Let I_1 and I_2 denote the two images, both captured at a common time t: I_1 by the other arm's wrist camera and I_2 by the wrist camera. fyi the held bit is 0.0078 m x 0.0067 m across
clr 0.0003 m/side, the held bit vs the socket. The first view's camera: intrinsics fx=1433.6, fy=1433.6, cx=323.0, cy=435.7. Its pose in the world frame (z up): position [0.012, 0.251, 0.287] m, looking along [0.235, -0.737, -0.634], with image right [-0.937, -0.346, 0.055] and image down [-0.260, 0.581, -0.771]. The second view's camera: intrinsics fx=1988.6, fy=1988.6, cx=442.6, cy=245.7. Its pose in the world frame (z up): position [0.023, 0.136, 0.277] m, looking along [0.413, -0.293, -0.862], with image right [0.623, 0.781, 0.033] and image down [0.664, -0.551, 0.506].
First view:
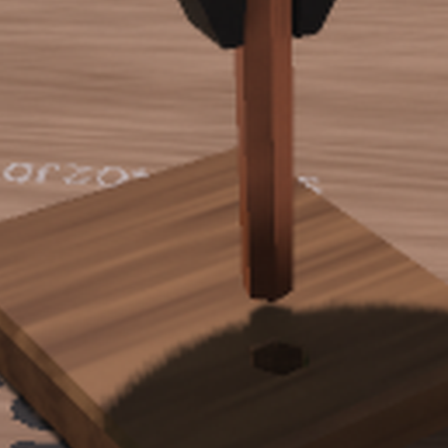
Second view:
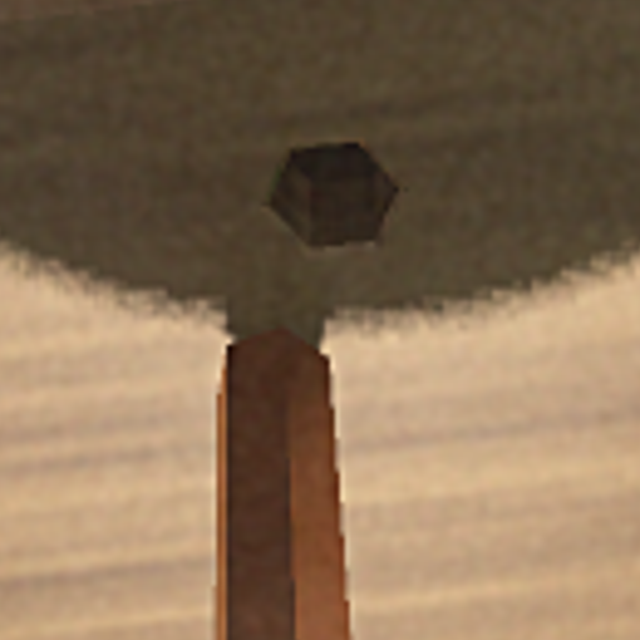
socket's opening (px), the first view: (279, 355)
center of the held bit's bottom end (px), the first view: (268, 289)
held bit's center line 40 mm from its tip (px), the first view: (262, 36)
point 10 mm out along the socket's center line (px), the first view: (281, 297)
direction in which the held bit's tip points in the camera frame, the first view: [-0.01, 0.75, 0.66]
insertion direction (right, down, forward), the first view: [-0.06, 0.77, 0.63]
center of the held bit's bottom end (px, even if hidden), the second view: (273, 372)
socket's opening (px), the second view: (333, 200)
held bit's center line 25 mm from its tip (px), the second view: (281, 625)
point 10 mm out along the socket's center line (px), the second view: (331, 280)
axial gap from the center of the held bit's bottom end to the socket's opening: 3.7 mm
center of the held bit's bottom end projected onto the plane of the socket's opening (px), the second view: (275, 340)
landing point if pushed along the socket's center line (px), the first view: (267, 310)

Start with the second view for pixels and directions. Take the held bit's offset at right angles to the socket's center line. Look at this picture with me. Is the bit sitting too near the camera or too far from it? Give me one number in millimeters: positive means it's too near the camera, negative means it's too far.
-11.0 mm

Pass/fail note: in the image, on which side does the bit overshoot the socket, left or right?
Left

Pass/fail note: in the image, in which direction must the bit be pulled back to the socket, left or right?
Right

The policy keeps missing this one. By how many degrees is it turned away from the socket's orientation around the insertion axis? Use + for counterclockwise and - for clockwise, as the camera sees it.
11.1°

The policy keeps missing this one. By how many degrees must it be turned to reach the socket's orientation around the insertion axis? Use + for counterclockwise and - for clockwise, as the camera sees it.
-11.1°
